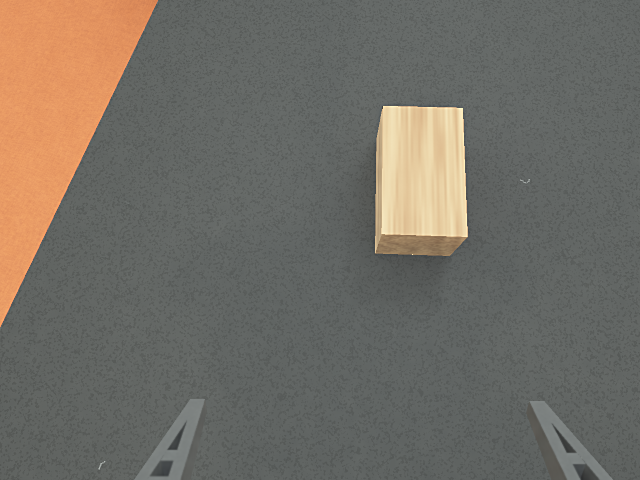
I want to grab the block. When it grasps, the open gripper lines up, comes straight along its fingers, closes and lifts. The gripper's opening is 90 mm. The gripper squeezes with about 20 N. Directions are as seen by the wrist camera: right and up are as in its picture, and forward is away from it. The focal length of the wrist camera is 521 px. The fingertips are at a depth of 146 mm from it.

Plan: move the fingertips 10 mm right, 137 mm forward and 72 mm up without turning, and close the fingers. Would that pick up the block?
No.

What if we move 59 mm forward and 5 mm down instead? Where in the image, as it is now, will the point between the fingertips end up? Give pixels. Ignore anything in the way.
(352, 369)

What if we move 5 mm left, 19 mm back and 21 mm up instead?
(352, 343)

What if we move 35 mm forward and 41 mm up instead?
(357, 254)

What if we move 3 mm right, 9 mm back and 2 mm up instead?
(379, 408)

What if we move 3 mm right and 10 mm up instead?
(375, 368)

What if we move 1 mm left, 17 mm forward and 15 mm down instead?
(357, 436)

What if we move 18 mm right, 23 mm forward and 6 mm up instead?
(416, 364)

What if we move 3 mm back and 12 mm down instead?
(365, 452)
